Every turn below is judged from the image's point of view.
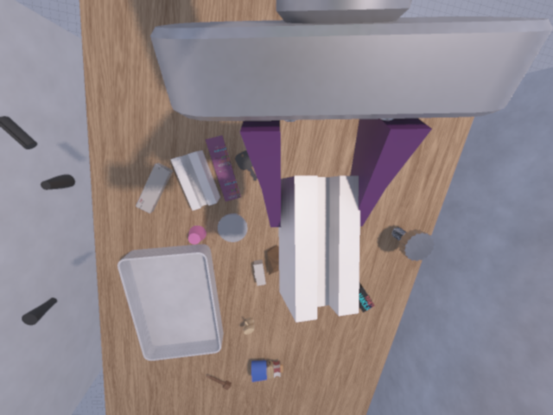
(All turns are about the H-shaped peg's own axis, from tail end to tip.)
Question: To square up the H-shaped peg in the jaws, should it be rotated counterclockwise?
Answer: No
